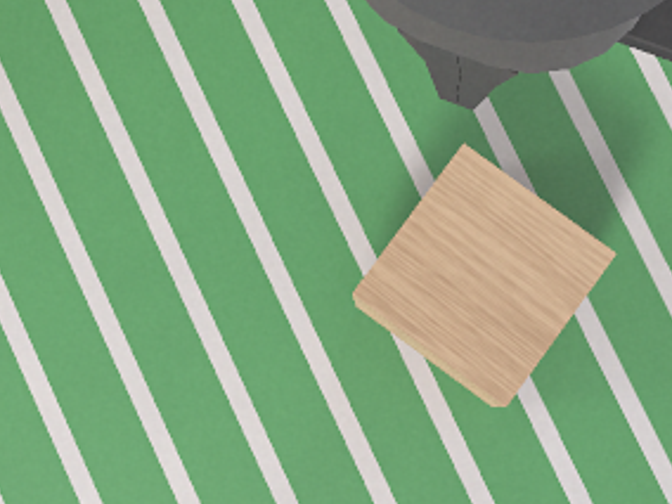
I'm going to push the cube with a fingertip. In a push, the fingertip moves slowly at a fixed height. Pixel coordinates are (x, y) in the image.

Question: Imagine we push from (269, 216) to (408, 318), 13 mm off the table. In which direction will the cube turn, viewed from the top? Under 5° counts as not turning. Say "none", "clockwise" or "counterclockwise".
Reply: counterclockwise
